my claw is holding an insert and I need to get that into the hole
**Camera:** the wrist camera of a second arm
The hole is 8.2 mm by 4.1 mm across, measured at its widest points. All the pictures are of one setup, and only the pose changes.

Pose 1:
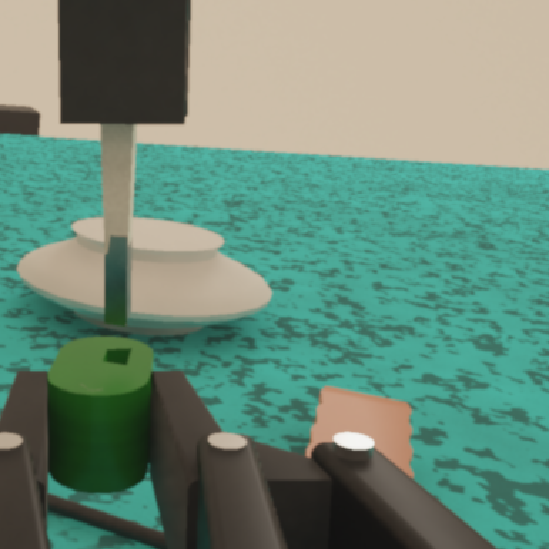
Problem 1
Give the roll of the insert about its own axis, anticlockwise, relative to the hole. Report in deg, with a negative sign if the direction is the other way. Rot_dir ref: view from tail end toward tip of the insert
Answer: 0.0
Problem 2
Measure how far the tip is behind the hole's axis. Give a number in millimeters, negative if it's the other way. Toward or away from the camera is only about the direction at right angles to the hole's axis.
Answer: 0
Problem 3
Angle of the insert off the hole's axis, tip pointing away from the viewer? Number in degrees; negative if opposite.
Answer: 0.0
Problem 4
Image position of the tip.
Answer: (117, 319)
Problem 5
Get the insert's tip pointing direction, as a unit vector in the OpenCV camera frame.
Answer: [0.01, 0.97, 0.22]

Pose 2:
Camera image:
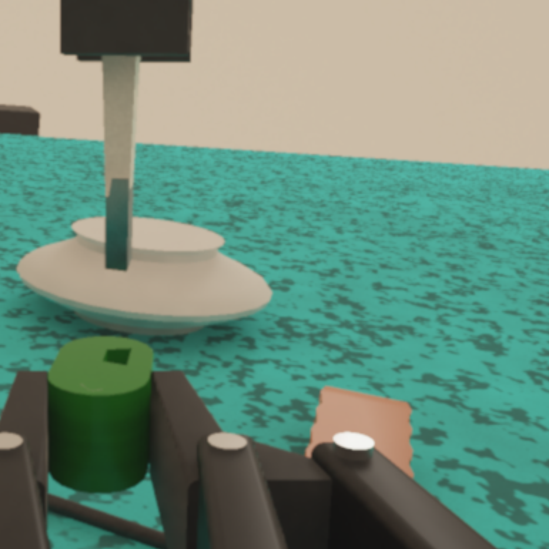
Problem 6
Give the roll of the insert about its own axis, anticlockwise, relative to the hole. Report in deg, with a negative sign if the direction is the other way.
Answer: 0.0
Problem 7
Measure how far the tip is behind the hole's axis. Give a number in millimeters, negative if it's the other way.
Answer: 0
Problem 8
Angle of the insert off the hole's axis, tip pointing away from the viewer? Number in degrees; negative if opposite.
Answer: +0.1
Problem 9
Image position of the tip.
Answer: (118, 265)
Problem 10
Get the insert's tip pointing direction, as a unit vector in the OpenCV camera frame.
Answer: [0.00, 0.97, 0.23]

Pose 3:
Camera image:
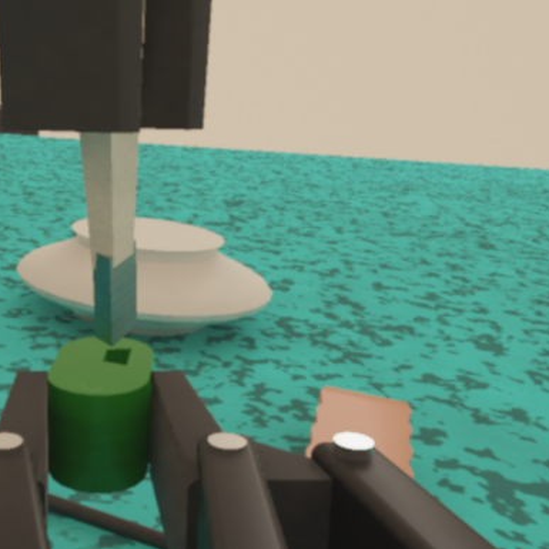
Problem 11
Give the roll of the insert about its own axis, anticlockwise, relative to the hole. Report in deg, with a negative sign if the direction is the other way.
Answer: -24.0
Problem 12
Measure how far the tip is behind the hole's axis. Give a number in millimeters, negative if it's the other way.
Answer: -8
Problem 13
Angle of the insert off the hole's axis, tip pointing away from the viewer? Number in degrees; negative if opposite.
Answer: +10.9
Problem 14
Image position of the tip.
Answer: (114, 333)
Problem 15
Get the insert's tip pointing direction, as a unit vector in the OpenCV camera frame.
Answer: [0.05, 0.91, 0.40]

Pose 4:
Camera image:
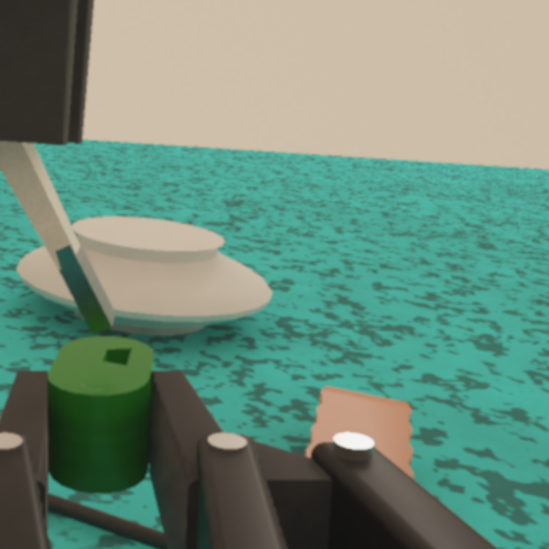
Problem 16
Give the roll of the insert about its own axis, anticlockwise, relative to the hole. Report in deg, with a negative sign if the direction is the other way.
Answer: +2.2
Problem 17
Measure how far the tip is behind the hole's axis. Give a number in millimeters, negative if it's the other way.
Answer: -2
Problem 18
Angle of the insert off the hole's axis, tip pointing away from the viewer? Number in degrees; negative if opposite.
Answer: -2.6
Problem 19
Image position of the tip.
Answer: (103, 324)
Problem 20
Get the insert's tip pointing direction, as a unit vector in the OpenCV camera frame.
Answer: [0.46, 0.88, 0.13]

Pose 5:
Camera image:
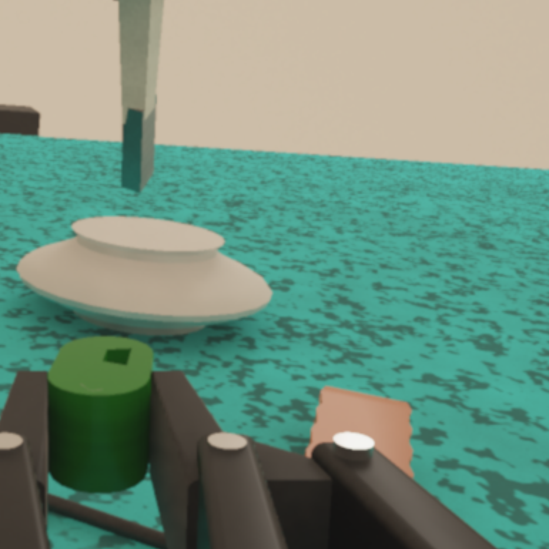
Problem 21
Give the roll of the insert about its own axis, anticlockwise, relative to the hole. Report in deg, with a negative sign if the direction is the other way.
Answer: -11.9
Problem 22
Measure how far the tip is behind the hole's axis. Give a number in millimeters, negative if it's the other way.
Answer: +10
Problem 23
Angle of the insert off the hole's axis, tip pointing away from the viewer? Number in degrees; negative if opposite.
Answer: +19.8
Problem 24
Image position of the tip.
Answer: (136, 182)
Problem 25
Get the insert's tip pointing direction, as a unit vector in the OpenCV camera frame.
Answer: [0.03, 0.84, 0.54]
